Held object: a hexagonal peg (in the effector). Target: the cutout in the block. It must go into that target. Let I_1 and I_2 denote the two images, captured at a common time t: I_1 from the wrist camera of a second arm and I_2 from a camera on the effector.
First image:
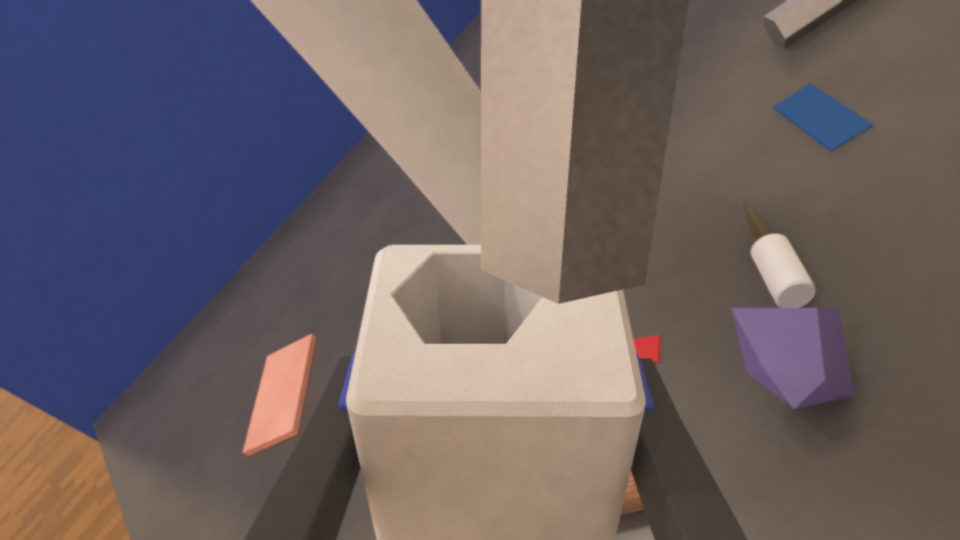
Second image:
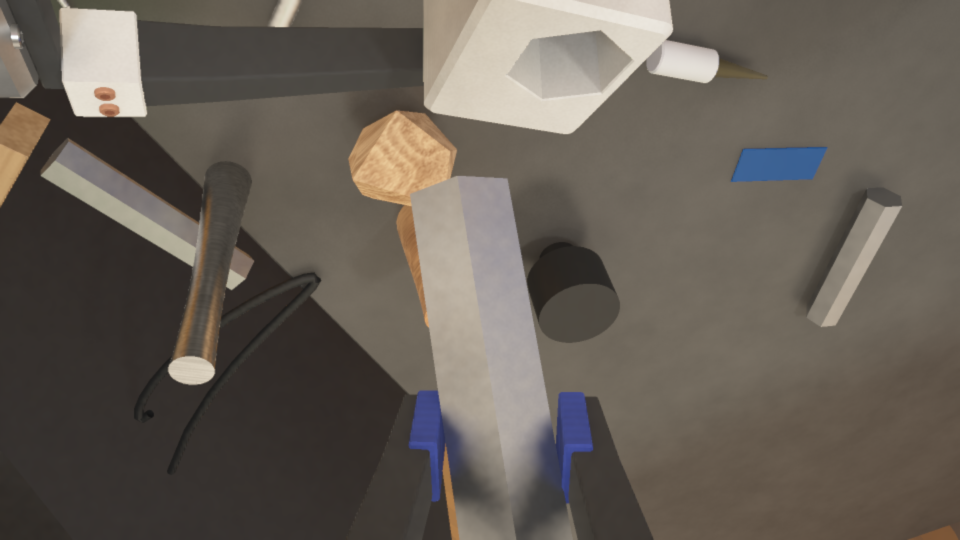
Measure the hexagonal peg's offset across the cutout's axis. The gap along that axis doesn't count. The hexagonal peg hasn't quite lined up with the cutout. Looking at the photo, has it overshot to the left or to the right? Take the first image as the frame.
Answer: It has overshot to the right.
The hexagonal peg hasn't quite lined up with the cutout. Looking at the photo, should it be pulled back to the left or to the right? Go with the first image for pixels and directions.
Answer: It should be pulled back to the left.
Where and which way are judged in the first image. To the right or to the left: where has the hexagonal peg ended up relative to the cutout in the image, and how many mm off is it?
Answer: To the right, 16.4 mm
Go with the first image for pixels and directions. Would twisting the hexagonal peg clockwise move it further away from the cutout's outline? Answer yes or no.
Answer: No
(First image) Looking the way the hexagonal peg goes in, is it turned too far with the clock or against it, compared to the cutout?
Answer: Against it
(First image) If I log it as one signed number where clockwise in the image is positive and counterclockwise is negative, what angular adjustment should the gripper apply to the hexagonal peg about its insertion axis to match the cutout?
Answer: 22°
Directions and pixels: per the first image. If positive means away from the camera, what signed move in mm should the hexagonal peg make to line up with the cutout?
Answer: +22.9 mm
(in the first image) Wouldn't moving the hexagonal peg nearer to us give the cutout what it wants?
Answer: No
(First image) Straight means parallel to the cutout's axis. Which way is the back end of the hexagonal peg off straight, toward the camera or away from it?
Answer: Away from the camera, by 8°.
